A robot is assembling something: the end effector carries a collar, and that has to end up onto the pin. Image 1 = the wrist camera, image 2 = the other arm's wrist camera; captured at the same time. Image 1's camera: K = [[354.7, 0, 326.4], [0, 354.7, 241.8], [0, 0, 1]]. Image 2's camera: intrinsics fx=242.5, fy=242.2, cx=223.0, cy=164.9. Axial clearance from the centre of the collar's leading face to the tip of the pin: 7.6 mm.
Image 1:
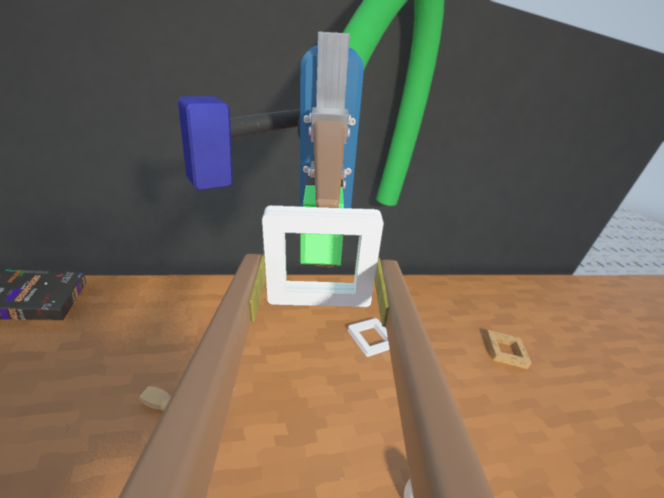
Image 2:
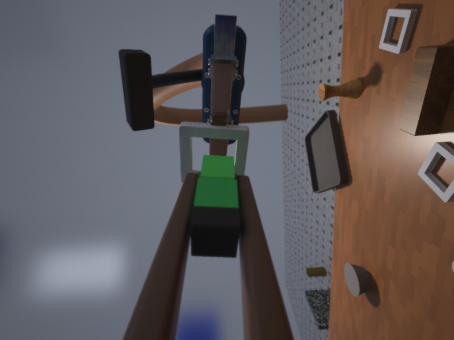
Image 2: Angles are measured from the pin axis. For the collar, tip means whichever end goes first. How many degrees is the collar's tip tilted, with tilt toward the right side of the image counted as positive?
-2°
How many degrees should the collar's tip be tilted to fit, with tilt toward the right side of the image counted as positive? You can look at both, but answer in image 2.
2°
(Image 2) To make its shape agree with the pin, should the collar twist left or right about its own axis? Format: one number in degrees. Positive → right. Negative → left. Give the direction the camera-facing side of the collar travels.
0
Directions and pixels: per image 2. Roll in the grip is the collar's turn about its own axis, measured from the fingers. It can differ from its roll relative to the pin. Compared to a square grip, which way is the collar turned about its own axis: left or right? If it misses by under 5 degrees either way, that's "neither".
neither
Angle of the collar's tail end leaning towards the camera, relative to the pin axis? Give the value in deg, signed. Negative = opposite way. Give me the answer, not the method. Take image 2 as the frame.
-1
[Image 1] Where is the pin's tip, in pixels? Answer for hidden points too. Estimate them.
x=321, y=250
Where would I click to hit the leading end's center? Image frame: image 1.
x=321, y=254
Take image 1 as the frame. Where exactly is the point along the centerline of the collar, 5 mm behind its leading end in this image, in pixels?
x=321, y=263
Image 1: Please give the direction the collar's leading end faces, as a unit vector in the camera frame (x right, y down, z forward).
[-0.01, -0.56, 0.83]
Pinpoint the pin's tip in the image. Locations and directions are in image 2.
x=218, y=166
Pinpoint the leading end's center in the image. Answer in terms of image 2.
x=212, y=158
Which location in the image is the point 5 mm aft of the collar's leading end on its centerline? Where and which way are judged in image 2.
x=213, y=154
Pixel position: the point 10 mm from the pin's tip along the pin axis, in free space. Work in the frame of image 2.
x=218, y=156
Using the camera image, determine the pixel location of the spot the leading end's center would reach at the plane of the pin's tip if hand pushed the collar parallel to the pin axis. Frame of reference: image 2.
x=212, y=166
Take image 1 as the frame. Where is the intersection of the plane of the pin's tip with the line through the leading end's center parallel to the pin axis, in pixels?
x=321, y=242
